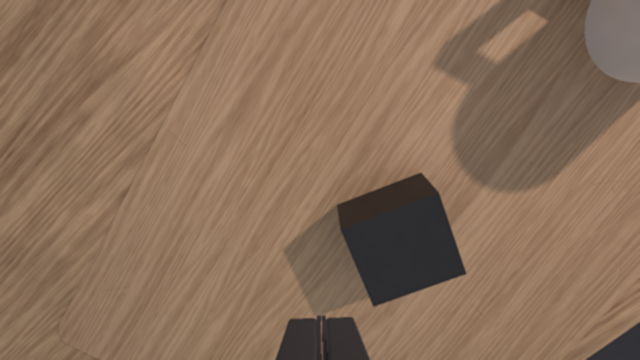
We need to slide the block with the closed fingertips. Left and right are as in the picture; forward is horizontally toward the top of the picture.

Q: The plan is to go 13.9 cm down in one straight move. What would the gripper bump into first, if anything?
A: Nothing
